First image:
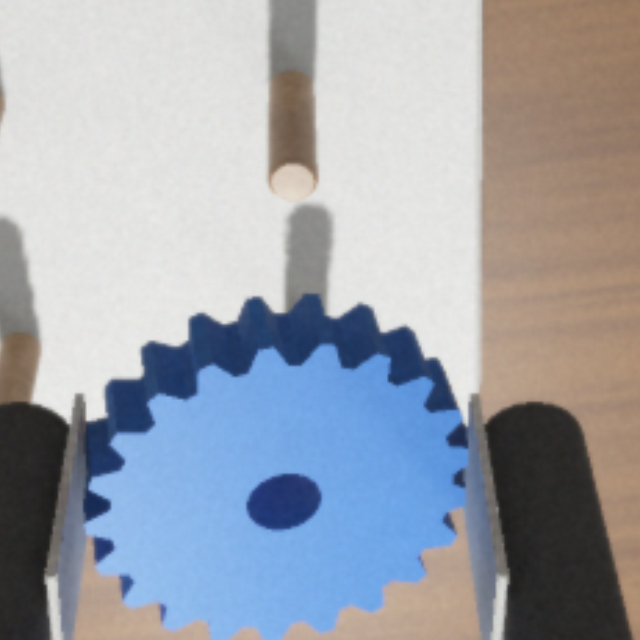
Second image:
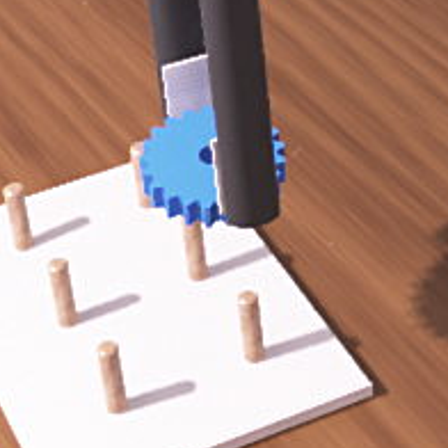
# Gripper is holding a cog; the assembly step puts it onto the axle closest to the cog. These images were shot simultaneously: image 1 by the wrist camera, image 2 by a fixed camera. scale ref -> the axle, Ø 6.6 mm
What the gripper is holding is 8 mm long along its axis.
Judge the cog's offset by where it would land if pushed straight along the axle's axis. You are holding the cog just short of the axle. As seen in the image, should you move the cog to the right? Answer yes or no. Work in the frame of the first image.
Yes
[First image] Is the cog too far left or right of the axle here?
left
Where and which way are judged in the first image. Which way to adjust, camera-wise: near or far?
Near.
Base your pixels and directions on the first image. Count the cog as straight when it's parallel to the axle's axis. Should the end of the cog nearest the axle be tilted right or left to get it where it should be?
right
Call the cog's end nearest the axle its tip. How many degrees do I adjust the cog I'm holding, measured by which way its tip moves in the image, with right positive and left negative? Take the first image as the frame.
10°
